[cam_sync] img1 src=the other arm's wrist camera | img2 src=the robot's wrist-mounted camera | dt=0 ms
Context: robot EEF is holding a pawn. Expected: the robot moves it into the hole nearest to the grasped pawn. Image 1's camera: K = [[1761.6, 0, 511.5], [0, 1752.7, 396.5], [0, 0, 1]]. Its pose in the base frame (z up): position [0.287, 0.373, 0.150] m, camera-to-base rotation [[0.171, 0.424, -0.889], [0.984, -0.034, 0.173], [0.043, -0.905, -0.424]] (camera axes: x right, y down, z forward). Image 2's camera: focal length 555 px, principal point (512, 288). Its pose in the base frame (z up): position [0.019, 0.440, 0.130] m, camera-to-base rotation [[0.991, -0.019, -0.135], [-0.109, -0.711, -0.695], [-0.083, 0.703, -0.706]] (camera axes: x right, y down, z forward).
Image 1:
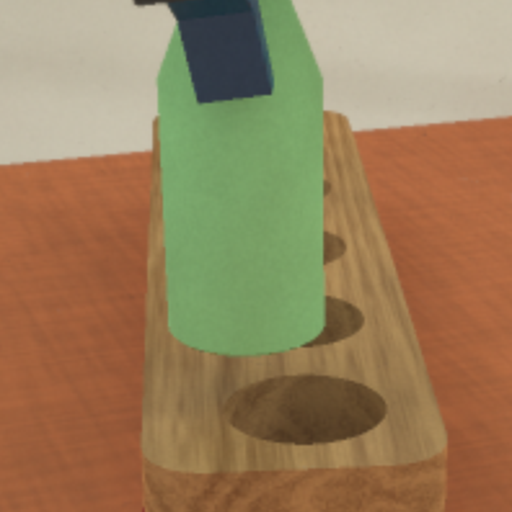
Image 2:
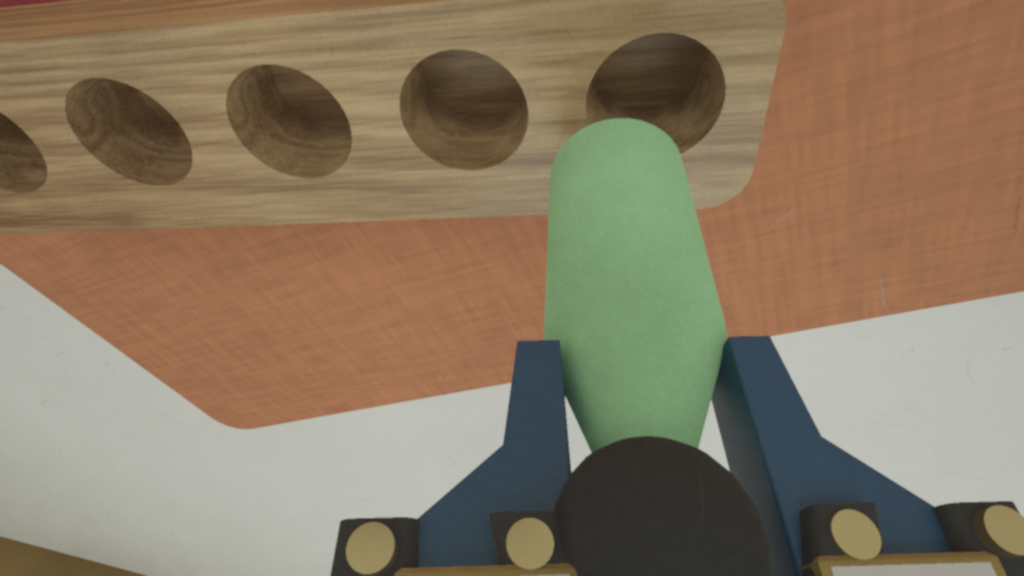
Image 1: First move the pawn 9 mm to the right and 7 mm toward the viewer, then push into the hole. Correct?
Yes. It's already straight, so go ahead.
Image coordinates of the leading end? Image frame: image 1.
(247, 326)
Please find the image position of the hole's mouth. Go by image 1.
(305, 408)
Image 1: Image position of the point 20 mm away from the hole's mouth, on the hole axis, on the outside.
(304, 292)
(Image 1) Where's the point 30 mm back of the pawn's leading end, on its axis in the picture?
(242, 146)
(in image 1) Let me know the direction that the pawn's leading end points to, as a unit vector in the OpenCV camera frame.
[-0.04, 0.90, 0.43]
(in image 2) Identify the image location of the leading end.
(615, 176)
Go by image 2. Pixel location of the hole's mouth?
(654, 102)
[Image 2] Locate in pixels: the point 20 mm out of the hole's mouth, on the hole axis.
(666, 159)
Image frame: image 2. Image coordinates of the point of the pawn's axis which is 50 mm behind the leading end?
(638, 401)
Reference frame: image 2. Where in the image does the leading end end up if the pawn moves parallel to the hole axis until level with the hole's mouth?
(612, 145)
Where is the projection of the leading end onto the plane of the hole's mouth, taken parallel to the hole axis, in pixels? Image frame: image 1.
(248, 389)
